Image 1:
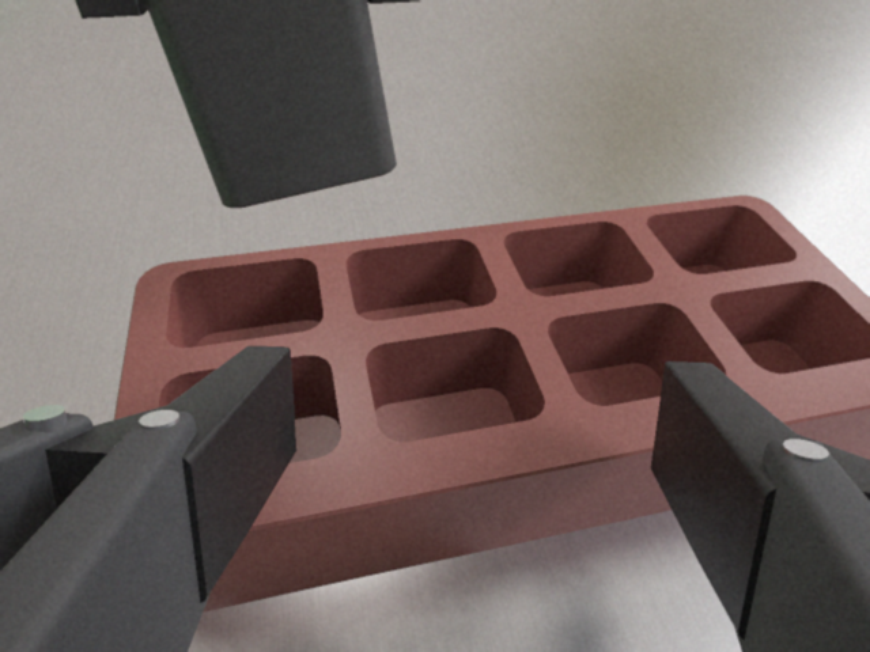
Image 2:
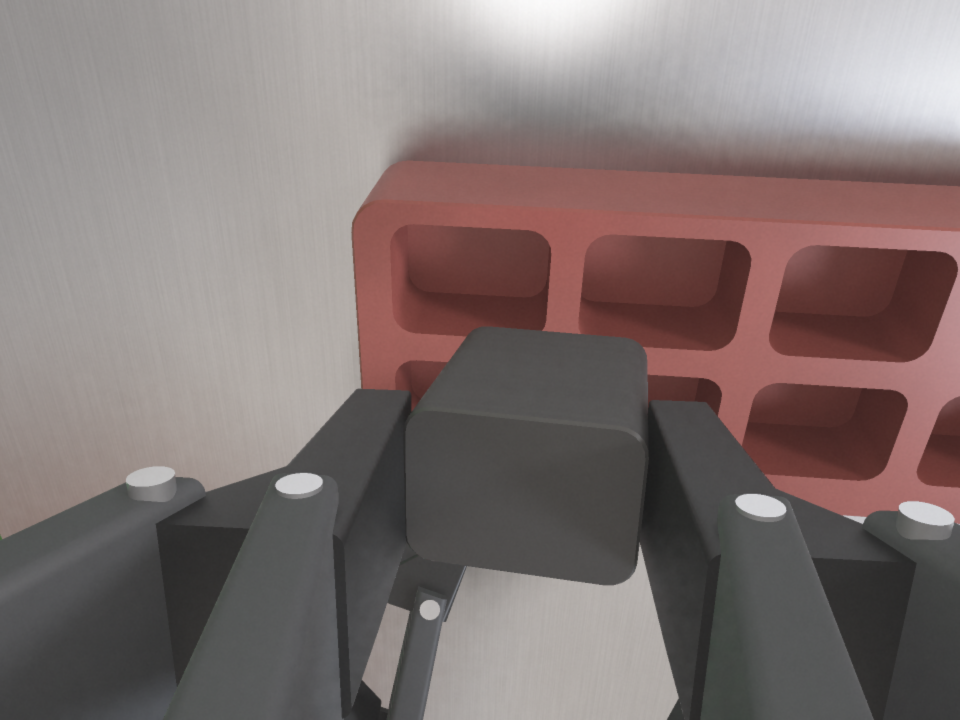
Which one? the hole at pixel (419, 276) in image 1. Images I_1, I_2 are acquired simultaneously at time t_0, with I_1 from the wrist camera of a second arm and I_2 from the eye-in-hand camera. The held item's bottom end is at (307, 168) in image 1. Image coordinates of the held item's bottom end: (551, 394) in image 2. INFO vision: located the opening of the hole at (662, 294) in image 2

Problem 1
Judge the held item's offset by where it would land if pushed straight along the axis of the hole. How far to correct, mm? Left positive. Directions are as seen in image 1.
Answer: -23.4 mm
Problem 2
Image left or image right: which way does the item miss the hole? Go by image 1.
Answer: Image left
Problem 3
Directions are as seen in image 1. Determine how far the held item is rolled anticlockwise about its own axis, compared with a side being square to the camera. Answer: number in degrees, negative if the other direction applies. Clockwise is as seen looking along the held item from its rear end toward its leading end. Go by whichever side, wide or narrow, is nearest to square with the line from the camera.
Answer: -1.2
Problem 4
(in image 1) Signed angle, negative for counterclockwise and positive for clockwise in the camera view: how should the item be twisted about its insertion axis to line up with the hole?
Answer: 1.6°
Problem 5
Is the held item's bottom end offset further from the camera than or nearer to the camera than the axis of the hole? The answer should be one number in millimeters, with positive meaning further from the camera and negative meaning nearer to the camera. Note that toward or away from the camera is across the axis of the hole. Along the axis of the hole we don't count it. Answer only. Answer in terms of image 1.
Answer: -7.5
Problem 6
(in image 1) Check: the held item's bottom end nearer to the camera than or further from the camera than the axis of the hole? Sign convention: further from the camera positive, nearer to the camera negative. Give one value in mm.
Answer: -7.5
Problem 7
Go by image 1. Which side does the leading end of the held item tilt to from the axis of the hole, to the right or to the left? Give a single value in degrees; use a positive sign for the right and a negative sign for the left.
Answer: 8.4
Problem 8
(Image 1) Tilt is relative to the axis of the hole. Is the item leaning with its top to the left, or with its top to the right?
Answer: Top to the left
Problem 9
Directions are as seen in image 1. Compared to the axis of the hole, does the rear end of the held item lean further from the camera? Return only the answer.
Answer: Yes
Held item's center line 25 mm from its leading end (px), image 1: (270, 32)
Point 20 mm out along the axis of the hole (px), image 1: (421, 211)
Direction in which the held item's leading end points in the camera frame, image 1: [0.13, 0.79, 0.60]
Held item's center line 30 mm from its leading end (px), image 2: (528, 468)
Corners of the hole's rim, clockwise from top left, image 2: (587, 233), (756, 241), (731, 352), (576, 343)
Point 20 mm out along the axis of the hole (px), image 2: (674, 337)
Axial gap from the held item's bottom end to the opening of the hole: 36.5 mm
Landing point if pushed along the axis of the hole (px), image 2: (551, 307)
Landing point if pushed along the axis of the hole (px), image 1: (326, 302)
